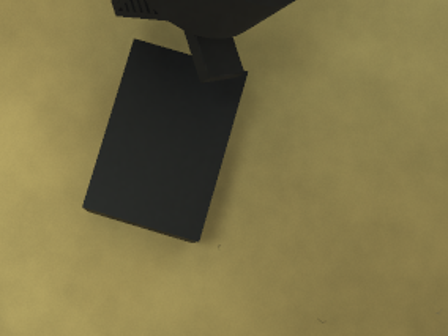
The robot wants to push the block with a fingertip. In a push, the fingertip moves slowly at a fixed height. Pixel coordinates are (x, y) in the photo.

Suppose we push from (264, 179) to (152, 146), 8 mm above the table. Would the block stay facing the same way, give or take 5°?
Yes
